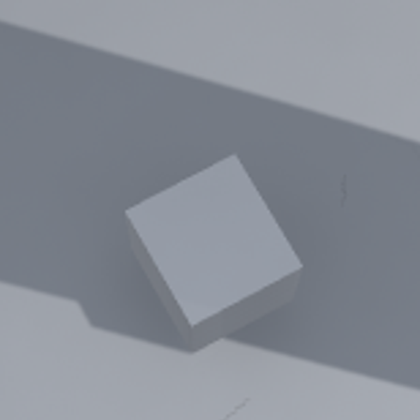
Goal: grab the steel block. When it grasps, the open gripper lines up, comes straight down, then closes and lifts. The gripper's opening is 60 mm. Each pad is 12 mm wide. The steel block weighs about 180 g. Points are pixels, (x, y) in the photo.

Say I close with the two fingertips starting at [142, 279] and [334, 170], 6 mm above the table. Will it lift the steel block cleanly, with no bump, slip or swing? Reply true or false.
true
